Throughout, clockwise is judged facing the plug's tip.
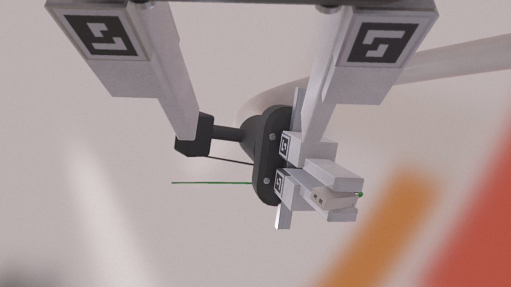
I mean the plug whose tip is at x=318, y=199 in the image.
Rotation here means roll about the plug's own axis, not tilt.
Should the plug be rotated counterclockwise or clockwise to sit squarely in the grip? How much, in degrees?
Counterclockwise, 12°
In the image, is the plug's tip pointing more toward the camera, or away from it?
Toward
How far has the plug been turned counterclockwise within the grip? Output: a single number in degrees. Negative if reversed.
-12
